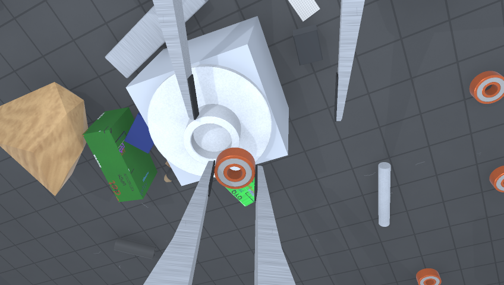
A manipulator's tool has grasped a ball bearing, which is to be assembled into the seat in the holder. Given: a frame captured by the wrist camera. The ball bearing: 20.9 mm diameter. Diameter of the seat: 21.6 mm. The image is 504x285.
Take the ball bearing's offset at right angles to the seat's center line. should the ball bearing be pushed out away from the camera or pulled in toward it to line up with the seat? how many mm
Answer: pulled in toward the camera, 7.9 mm
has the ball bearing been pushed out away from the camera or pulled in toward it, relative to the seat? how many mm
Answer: pushed out away from the camera, 7.9 mm
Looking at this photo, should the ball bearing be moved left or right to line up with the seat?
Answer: It should be moved left.
